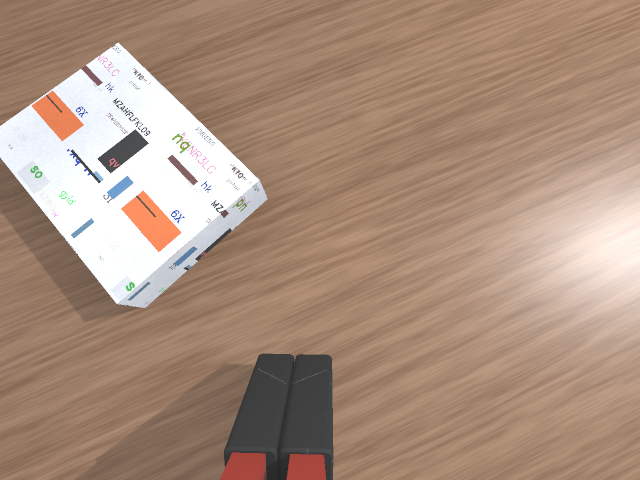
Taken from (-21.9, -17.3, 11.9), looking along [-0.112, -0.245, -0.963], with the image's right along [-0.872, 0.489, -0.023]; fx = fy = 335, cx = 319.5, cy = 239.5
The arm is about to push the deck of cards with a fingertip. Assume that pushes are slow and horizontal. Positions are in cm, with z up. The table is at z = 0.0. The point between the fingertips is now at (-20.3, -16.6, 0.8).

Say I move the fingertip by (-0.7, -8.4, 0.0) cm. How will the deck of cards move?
It slides, and turns counterclockwise by about 25° (seen from above).
